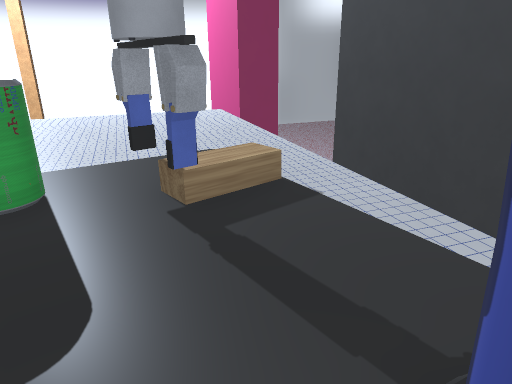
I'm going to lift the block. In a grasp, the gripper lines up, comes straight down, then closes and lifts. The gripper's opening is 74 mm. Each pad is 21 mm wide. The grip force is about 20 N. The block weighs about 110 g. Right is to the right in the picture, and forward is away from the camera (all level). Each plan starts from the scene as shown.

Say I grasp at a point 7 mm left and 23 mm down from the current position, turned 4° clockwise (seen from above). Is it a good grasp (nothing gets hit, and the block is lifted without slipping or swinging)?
No.

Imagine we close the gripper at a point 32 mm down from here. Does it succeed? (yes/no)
yes

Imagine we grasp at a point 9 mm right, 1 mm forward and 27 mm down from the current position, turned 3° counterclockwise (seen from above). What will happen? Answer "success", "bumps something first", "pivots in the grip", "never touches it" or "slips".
success

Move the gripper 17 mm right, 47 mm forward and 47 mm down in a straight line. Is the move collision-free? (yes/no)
no

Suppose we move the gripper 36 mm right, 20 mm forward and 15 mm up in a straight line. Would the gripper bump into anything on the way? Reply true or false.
false

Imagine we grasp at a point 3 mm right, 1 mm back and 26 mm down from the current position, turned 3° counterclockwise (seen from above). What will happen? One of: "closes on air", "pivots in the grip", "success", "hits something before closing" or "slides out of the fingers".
success

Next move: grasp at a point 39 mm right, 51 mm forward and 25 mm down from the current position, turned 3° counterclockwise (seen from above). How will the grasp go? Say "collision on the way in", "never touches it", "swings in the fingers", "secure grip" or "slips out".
collision on the way in

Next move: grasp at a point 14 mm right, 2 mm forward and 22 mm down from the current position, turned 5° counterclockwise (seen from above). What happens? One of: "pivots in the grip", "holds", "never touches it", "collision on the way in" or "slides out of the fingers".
holds

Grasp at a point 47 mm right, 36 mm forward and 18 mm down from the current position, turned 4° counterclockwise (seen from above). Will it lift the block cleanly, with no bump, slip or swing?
Yes.

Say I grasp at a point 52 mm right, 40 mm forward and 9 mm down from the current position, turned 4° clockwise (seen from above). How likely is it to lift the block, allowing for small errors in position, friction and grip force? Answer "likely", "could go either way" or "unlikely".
could go either way

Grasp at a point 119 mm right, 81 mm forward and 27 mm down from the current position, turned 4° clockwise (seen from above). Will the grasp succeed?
No

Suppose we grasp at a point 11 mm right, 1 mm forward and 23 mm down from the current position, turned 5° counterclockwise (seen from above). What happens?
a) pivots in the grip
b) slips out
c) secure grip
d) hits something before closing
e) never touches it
c
